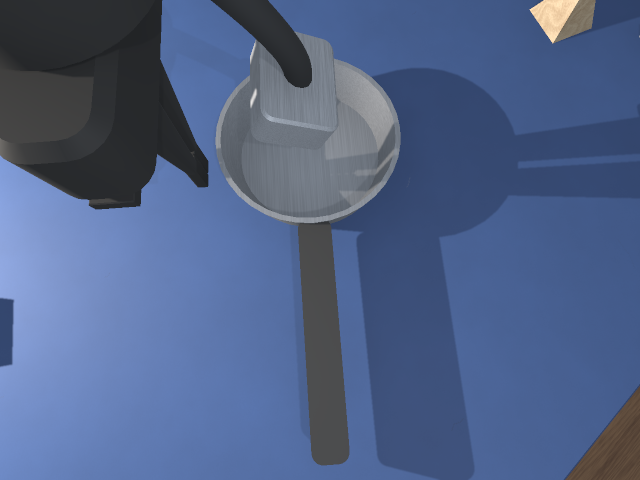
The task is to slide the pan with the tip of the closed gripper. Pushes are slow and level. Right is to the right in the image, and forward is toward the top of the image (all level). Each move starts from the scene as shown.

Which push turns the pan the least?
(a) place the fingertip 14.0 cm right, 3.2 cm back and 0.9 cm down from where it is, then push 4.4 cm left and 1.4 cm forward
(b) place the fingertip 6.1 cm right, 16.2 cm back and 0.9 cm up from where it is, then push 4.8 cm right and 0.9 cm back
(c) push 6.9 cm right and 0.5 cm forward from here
(c)
